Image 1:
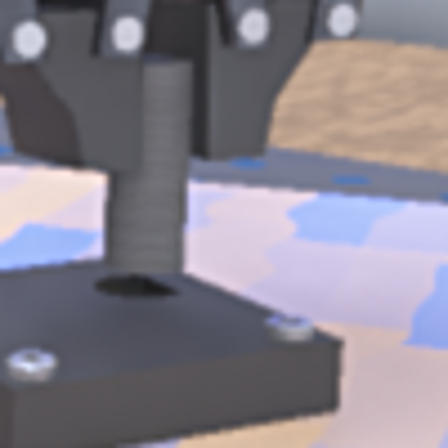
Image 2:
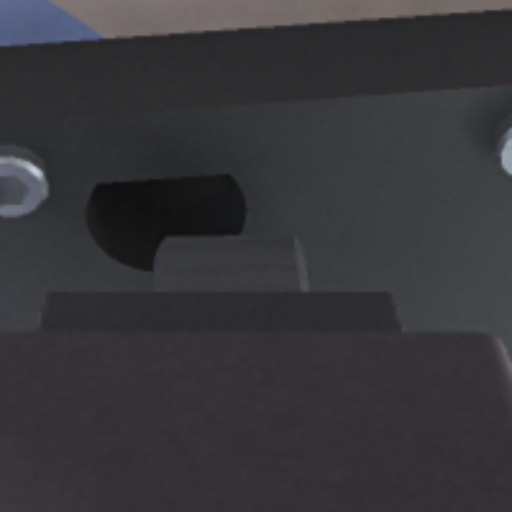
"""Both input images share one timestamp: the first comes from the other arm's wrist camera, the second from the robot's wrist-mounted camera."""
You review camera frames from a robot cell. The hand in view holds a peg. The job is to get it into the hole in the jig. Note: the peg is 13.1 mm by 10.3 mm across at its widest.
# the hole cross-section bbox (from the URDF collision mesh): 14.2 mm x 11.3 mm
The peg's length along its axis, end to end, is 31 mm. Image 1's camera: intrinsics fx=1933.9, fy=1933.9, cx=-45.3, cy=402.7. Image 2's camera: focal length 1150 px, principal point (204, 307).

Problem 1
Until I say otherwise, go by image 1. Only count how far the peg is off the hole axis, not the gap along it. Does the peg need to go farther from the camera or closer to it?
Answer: Farther from the camera, by 5 mm.
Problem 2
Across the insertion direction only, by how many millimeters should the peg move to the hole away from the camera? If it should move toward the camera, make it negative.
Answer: +5 mm
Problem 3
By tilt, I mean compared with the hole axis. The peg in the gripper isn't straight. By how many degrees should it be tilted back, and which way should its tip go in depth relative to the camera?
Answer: 2°, tip away from the camera
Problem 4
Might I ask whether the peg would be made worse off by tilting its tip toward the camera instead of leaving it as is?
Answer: Yes
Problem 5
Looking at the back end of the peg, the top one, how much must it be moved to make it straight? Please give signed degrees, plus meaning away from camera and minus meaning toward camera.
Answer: -2°
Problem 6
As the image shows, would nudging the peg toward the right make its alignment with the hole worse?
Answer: Yes
